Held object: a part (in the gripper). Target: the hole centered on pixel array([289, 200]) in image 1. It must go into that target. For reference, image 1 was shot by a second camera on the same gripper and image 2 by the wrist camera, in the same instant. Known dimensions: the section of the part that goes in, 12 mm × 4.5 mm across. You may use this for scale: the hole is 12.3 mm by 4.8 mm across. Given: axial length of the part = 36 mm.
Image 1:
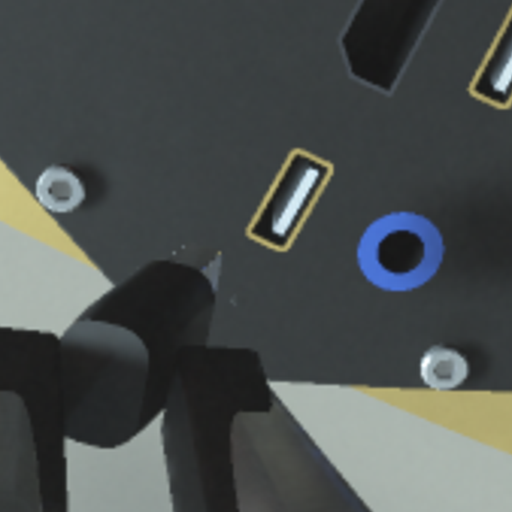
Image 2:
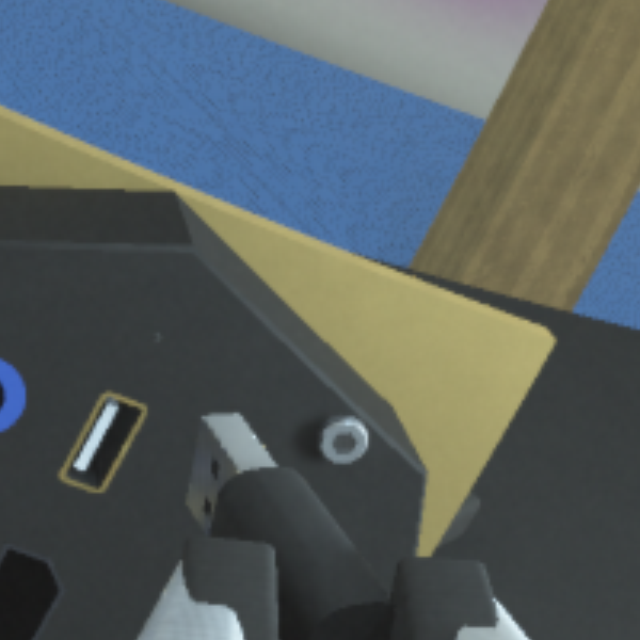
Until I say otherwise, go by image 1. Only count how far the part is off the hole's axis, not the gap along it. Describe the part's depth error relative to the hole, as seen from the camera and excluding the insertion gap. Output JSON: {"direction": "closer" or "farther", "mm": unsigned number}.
{"direction": "farther", "mm": 7}
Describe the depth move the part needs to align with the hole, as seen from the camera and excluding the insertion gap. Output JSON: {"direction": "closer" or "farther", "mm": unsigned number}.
{"direction": "closer", "mm": 7}
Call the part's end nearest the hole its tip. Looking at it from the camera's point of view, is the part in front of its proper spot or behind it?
behind
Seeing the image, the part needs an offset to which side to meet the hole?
The right
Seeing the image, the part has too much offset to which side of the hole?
The left
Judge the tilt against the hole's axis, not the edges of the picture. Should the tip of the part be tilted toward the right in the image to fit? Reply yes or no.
no
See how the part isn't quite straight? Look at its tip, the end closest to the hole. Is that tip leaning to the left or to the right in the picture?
Right
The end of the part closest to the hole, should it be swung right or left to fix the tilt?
It should be swung left.
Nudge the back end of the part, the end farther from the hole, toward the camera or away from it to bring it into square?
Away from it
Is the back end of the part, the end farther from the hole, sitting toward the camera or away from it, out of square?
Toward the camera
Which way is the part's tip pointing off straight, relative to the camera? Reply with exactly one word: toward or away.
away
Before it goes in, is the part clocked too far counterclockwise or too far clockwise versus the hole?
counterclockwise
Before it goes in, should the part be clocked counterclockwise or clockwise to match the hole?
clockwise
